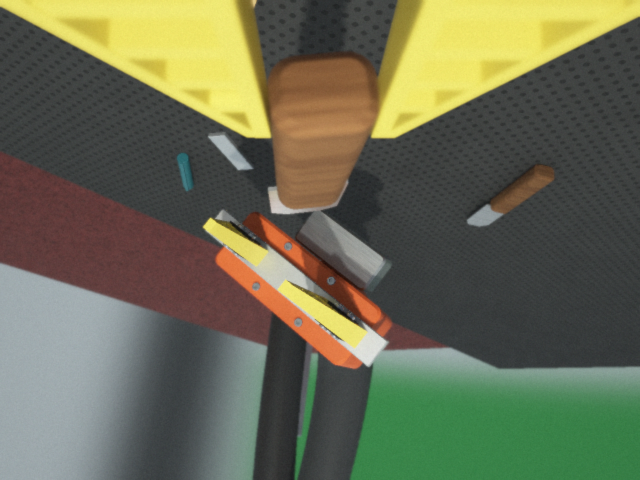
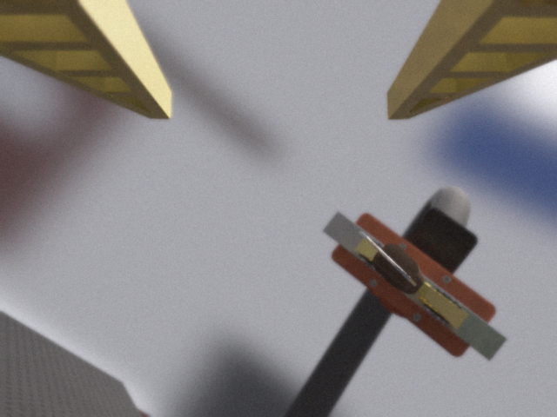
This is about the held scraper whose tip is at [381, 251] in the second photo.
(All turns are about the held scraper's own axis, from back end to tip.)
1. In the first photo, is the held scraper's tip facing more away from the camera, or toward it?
Away
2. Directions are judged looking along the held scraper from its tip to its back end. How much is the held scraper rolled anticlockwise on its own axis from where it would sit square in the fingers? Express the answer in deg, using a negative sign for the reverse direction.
-7
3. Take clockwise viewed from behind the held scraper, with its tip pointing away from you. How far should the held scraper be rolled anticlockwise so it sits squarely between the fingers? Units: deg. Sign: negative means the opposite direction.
-7
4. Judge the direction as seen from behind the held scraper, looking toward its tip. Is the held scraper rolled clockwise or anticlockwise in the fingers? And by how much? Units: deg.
Anticlockwise, 7 degrees
